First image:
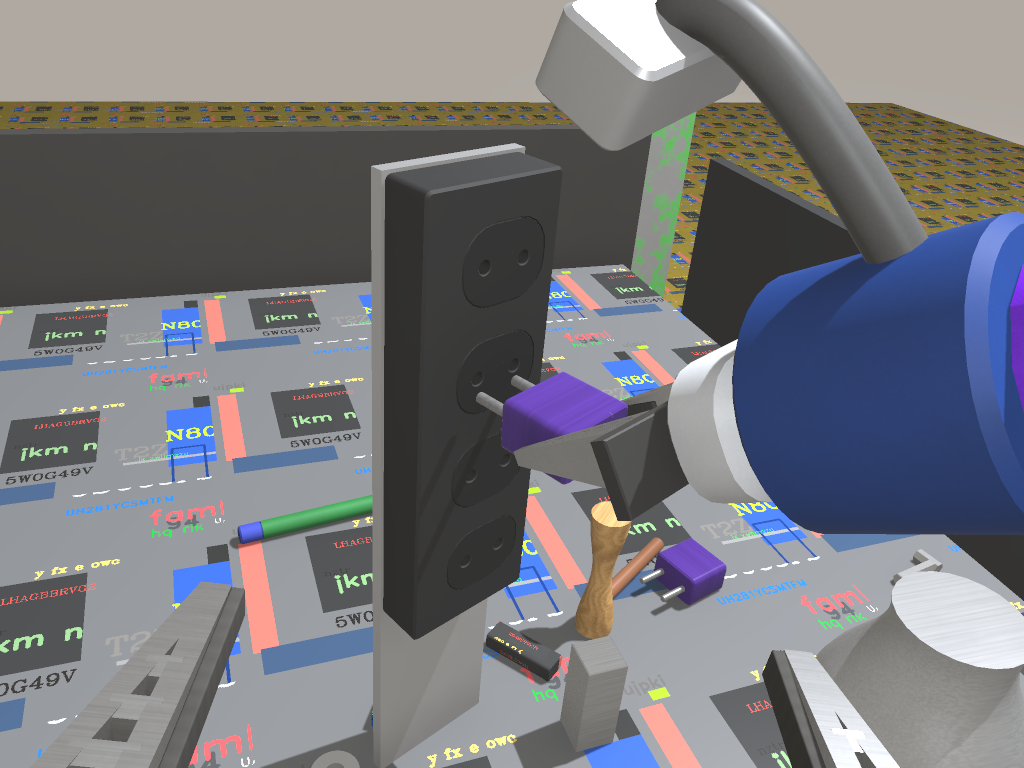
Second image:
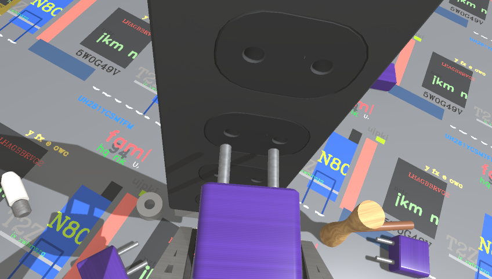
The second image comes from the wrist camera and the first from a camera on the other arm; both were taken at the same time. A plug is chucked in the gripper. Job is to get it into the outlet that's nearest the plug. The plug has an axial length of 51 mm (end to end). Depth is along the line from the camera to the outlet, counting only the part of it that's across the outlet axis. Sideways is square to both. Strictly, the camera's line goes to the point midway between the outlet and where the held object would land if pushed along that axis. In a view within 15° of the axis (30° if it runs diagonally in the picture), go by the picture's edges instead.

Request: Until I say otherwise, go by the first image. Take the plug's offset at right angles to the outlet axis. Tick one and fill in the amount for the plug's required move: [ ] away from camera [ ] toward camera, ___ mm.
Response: Toward camera, 2.5 mm

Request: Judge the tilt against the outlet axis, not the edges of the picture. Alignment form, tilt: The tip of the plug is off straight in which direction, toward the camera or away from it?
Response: The tip is off straight by 2° toward the camera.

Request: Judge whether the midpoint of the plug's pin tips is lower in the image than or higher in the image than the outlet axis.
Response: Lower

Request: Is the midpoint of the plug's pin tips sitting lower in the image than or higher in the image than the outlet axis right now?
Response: Lower

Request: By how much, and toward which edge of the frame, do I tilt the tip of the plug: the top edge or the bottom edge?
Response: 2° toward the top edge

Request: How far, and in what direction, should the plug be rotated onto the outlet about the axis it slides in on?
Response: 2 degrees clockwise

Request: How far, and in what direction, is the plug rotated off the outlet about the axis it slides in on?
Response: 2 degrees counterclockwise
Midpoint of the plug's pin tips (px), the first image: (496, 388)
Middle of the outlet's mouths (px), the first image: (496, 372)
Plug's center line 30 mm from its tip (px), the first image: (554, 420)
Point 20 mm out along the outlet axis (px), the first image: (532, 393)
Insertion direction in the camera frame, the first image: [-0.68, -0.41, 0.61]
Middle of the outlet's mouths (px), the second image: (256, 136)
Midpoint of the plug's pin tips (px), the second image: (249, 147)
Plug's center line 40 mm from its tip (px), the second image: (246, 252)
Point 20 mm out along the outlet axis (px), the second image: (252, 186)
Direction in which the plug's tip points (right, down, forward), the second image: [0.04, -0.89, 0.45]
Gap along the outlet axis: 2.2 mm
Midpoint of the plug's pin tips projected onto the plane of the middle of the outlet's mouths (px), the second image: (250, 142)
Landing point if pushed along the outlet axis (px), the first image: (492, 385)
